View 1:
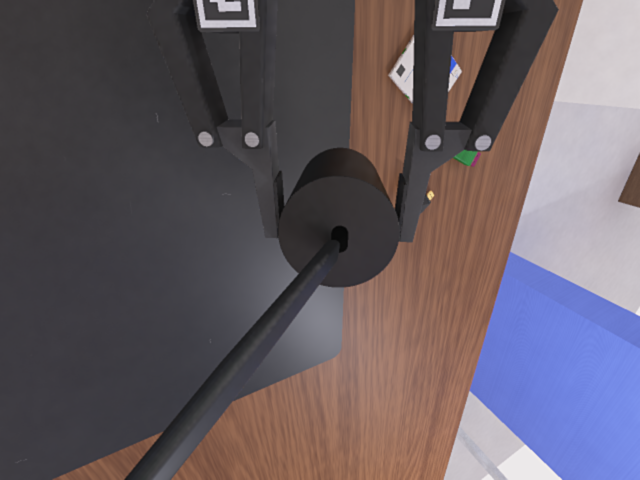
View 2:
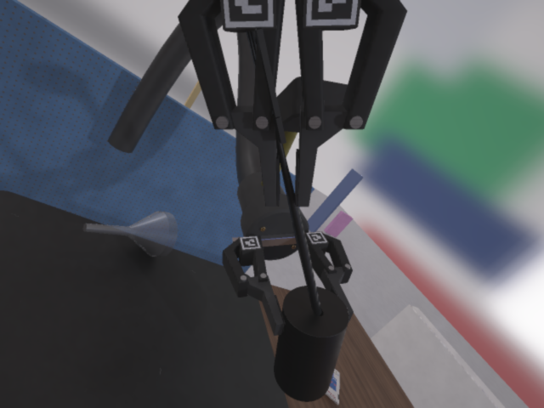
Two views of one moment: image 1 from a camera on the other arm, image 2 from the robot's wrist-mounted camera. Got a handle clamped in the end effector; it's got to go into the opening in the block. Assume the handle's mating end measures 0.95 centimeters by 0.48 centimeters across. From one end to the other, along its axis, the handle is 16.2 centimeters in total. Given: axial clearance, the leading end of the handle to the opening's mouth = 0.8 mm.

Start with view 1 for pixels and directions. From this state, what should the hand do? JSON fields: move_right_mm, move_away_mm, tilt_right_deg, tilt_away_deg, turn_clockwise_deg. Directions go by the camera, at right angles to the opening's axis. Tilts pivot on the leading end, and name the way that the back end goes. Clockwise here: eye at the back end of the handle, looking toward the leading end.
{"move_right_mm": 1.4, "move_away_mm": -2.8, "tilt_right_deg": 20, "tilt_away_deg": -4, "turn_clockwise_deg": -1}

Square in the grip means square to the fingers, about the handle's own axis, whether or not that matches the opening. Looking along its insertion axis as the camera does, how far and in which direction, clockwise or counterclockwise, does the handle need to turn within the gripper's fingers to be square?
It needs to turn 18° clockwise in the fingers.
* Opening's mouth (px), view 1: [339, 239]
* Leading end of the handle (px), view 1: [335, 247]
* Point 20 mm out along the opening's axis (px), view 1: [339, 265]
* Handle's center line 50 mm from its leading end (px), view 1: [261, 339]
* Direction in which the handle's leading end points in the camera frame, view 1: [0.40, -0.43, 0.81]
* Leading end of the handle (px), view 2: [317, 312]
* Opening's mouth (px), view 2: [317, 309]
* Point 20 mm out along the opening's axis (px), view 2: [322, 286]
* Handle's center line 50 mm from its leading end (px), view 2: [305, 260]
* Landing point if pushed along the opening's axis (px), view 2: [317, 313]
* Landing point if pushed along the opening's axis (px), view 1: [335, 246]
